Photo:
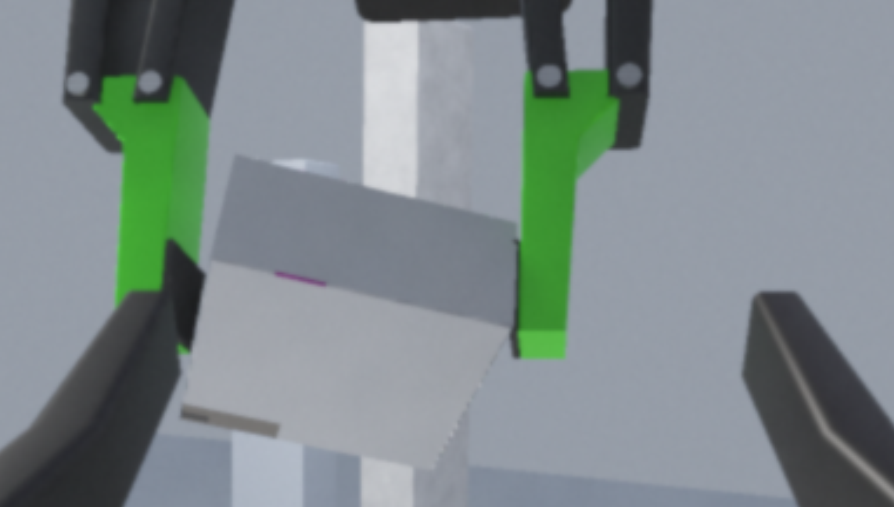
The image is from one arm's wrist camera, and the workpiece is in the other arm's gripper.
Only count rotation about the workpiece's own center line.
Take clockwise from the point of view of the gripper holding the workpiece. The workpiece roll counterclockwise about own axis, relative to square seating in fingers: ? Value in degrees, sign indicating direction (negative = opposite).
+20
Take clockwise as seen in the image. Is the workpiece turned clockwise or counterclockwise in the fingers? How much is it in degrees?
20 degrees clockwise
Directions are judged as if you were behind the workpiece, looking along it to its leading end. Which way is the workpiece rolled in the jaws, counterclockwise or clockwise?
Counterclockwise
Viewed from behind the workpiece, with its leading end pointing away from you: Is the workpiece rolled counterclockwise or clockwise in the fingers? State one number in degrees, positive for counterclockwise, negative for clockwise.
+20
